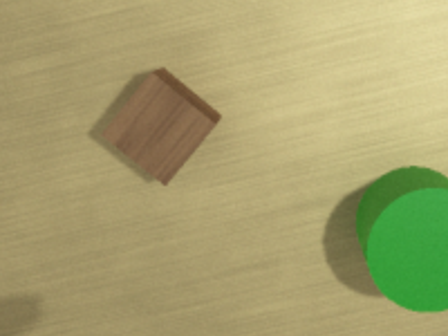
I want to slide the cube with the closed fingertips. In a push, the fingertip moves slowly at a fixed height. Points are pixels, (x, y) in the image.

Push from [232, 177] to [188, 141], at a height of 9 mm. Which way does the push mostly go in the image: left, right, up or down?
left

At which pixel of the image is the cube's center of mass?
[164, 124]

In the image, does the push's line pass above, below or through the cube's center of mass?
Through it

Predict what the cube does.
It slides along with almost no turn.
